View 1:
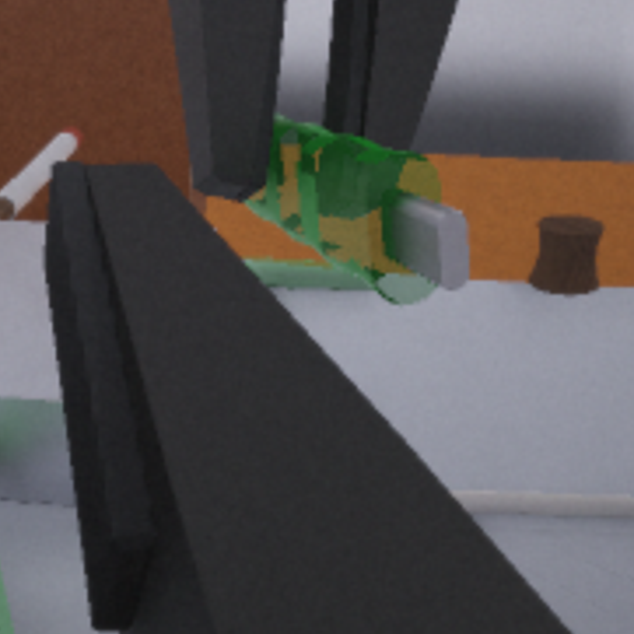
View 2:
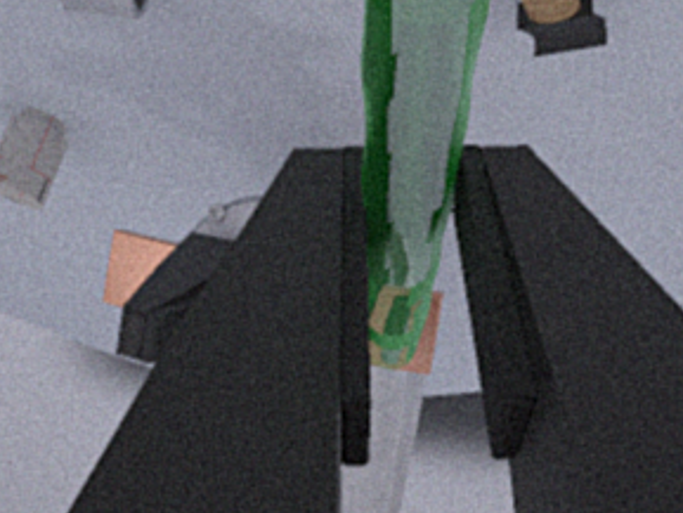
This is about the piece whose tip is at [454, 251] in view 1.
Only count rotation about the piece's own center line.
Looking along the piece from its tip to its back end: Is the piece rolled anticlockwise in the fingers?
yes
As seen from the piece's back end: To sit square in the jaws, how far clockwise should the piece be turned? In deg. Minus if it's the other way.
-19
